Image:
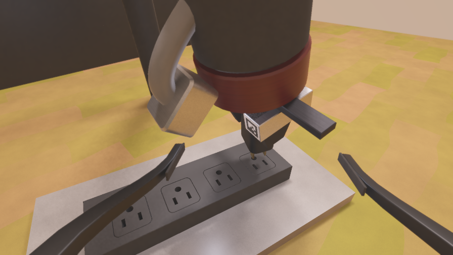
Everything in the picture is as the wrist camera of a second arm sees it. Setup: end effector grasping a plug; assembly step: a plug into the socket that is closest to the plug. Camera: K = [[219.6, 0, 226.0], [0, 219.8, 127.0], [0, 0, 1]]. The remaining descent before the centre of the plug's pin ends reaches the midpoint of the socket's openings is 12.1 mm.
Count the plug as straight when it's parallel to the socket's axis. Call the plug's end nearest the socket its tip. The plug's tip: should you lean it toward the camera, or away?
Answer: toward
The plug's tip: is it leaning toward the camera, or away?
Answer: away
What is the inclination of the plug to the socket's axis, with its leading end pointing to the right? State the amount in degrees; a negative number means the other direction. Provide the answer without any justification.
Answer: 2
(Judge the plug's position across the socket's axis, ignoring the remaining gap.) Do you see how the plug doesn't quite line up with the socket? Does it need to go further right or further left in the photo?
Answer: It needs to go further right.
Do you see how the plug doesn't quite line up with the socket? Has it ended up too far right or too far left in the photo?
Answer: It's ended up too far left.
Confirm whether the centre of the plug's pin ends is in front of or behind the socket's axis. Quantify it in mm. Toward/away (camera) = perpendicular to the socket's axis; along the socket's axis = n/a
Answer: behind, 2 mm
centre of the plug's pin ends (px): (256,151)
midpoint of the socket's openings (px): (257,161)
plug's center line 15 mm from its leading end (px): (256,141)
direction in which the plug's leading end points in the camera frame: [0.06, 0.72, 0.69]
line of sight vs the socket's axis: 46°
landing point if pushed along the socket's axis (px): (255,160)
